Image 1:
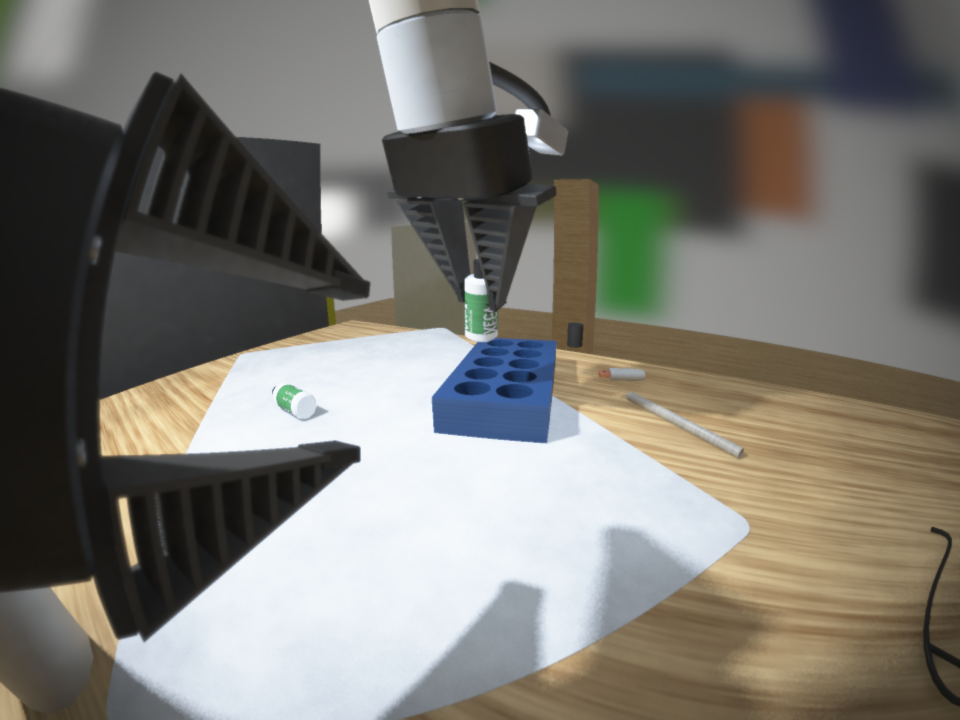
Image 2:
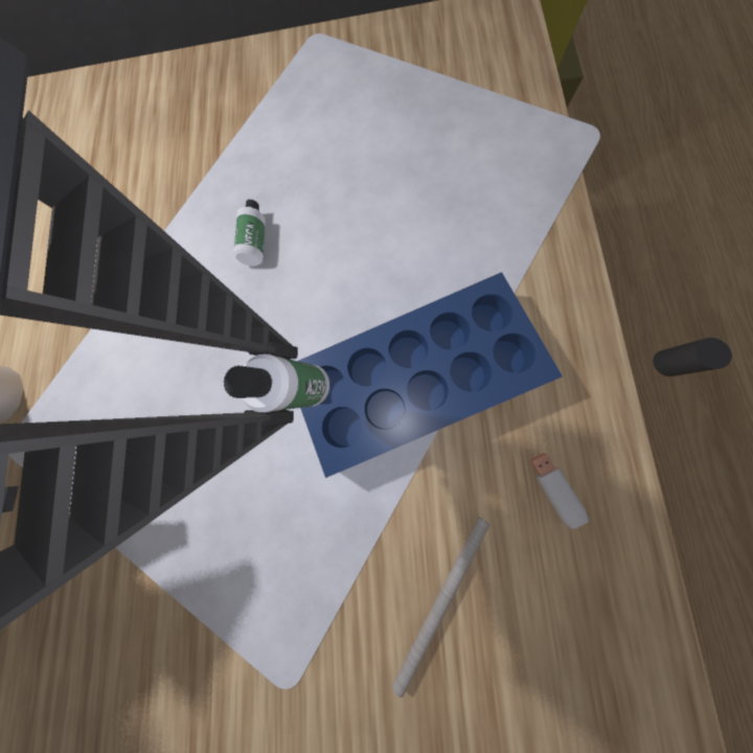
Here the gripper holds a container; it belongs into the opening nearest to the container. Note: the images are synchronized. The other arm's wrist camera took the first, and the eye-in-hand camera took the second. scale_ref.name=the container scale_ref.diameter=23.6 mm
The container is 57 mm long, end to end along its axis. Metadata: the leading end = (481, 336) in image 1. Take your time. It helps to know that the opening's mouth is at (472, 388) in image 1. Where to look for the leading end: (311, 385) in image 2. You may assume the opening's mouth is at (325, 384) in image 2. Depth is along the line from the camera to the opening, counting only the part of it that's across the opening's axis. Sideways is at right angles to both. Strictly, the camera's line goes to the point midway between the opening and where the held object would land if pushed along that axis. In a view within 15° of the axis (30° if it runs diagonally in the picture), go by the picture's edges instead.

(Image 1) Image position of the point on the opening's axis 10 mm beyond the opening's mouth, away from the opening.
(472, 375)
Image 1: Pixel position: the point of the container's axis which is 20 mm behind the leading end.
(481, 311)
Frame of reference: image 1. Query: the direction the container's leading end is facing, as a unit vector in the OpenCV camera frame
[-0.01, 0.88, 0.47]
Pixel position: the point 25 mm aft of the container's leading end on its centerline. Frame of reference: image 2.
(287, 384)
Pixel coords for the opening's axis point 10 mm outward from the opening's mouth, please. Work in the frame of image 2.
(321, 382)
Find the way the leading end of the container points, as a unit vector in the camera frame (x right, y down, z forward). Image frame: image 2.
[0.22, 0.06, 0.97]
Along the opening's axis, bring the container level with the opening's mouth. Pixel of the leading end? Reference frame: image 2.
(330, 393)
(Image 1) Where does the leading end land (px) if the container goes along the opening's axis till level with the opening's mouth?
(481, 388)
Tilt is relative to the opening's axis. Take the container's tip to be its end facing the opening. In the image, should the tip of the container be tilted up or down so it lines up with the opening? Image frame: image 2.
down
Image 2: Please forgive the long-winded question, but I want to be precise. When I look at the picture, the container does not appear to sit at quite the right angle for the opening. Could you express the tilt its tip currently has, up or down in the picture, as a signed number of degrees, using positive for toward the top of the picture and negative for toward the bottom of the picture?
+9.0°
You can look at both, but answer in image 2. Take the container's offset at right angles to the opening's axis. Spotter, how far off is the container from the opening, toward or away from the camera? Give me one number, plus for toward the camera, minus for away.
+6.1 mm
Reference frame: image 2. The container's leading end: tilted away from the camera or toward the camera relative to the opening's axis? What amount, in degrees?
4.2 deg toward
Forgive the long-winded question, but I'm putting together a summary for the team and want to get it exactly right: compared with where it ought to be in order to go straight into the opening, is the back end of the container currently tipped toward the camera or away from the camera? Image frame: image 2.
Away
